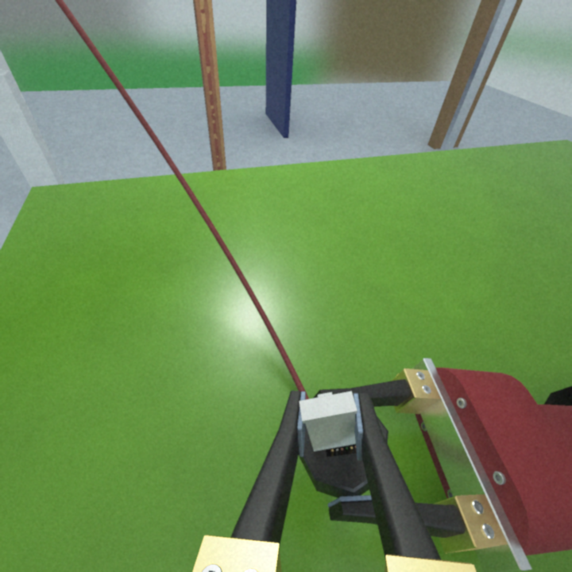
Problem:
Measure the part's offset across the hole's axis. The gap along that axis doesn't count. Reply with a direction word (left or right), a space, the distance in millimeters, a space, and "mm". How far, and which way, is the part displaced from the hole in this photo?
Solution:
left 5.4 mm
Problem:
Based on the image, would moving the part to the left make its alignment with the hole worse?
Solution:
Yes
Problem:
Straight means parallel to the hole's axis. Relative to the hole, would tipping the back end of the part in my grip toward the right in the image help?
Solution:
Yes
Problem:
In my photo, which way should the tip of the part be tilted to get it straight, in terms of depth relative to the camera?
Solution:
Away from the camera
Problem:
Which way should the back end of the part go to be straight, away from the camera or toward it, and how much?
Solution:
Toward the camera, 2.3 degrees.
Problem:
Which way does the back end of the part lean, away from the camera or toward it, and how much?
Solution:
Away from the camera, 2.3 degrees.
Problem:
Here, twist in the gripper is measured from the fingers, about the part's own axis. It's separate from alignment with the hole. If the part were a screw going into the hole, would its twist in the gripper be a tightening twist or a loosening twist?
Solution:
It would be a loosening twist of 11.6 degrees.
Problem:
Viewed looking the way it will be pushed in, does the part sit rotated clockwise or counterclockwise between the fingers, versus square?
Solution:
counterclockwise
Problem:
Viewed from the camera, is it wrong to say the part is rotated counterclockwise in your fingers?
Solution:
No
